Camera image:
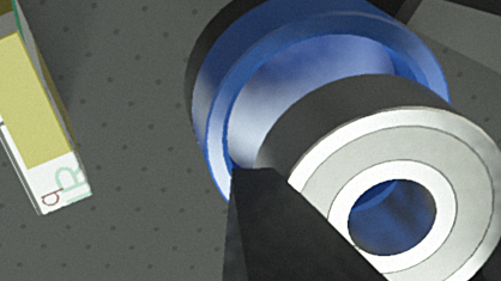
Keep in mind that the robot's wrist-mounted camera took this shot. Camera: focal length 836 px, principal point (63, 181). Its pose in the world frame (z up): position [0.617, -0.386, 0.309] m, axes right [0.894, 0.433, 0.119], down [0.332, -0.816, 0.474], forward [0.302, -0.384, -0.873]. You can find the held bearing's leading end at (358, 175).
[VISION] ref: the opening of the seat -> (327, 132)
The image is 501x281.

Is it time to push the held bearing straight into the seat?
Yes. It's lined up and straight, so guide it straight in.
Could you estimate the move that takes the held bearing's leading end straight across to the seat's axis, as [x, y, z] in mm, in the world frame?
[-0.1, 0.4, 0.0]
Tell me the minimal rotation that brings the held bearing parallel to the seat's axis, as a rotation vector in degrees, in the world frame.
[0, 0, 0]
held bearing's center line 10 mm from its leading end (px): (383, 208)
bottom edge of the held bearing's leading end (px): (343, 266)
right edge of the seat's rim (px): (425, 132)
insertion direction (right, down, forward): [-0.01, -0.43, 0.90]
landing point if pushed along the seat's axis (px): (326, 134)
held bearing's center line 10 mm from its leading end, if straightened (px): (383, 208)
